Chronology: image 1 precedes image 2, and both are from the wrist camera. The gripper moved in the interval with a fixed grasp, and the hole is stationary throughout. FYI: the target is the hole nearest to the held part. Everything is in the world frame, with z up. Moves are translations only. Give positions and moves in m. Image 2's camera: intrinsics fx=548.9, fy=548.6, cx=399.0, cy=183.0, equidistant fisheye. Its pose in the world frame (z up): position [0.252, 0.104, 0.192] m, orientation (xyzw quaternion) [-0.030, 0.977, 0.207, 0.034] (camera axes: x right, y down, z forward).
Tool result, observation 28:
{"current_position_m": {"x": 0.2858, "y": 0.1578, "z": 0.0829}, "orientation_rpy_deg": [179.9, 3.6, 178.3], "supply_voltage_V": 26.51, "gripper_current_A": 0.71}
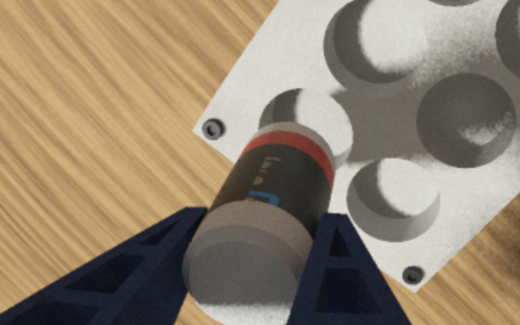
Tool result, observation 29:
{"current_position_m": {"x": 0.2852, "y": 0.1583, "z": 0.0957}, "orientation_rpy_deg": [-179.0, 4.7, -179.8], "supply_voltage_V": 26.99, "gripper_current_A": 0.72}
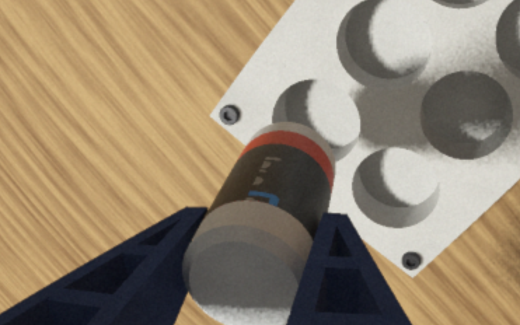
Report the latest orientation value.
[-179.0, 4.7, -179.8]

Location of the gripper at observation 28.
{"x": 0.2858, "y": 0.1578, "z": 0.0829}

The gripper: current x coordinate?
0.2852
